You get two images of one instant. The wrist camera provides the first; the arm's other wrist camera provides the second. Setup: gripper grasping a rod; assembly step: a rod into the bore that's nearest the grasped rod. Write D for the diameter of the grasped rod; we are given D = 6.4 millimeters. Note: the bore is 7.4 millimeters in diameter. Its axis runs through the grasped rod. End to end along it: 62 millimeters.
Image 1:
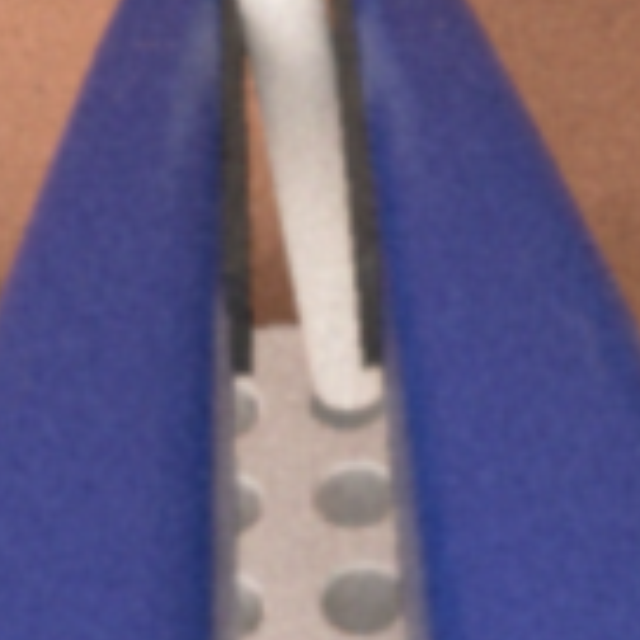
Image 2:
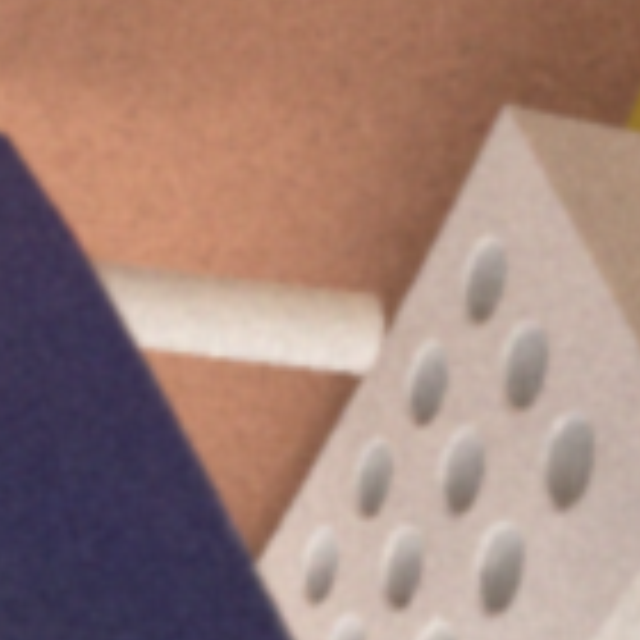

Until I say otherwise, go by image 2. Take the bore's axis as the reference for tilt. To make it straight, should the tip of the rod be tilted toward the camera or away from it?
The tip should be tilted 2° away from the camera.
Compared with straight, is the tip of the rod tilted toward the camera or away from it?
The tip is tilted 2° toward the camera.
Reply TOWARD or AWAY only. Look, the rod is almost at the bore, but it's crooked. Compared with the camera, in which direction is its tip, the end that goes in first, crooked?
TOWARD
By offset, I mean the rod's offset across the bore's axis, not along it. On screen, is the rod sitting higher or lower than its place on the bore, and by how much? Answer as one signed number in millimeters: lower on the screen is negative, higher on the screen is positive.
+0.7 mm
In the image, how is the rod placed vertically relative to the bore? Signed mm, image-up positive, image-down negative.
+0.7 mm
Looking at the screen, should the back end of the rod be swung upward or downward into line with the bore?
upward
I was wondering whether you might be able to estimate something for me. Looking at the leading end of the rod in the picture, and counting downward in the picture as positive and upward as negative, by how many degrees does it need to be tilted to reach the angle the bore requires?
+3°
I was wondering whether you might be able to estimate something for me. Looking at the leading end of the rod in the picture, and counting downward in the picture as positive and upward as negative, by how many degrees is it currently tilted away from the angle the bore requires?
-3°
